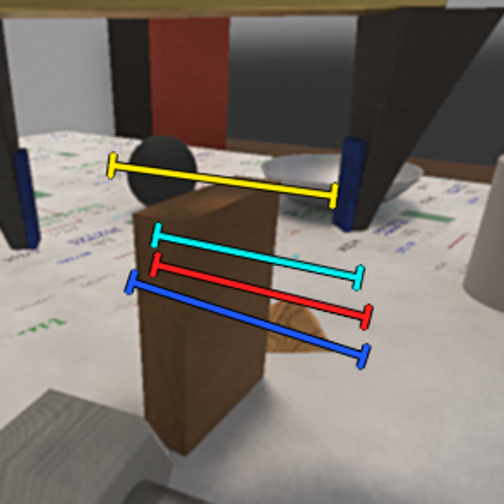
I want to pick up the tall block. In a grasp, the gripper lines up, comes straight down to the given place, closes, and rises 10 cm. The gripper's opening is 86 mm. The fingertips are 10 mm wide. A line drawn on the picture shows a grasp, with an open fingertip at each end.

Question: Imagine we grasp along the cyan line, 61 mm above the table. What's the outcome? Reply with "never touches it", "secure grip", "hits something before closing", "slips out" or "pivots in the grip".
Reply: secure grip
